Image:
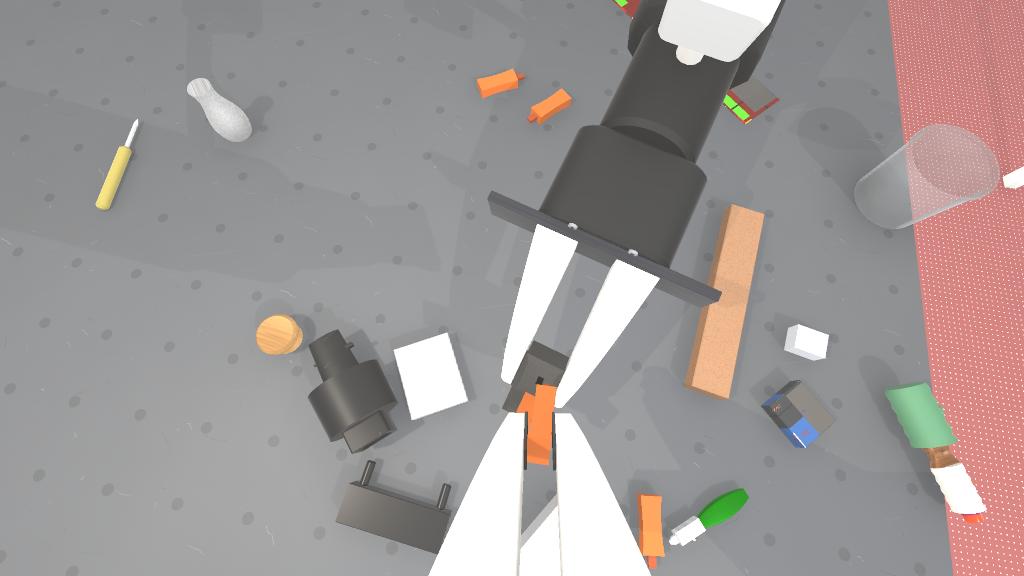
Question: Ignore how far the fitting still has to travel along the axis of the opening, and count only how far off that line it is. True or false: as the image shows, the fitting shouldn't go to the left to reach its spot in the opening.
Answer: False
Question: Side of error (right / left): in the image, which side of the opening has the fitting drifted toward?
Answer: Right
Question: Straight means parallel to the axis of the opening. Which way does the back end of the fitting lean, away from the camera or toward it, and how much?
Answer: Away from the camera, 2 degrees.
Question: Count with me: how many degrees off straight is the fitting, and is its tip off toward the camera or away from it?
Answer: 2 degrees, toward the camera.
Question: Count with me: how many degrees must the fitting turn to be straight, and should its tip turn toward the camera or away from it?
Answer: 2 degrees, away from the camera.
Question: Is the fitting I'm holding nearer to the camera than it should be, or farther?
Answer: It's nearer than it should be.
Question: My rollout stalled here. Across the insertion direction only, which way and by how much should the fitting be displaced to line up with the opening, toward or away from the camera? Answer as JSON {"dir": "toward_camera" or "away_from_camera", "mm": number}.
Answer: {"dir": "away_from_camera", "mm": 13}
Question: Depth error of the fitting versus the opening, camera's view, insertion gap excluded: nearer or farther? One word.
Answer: nearer
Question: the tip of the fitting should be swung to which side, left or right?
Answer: right
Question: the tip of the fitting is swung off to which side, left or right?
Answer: left
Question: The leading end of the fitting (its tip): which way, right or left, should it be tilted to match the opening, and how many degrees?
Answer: Right, 8°
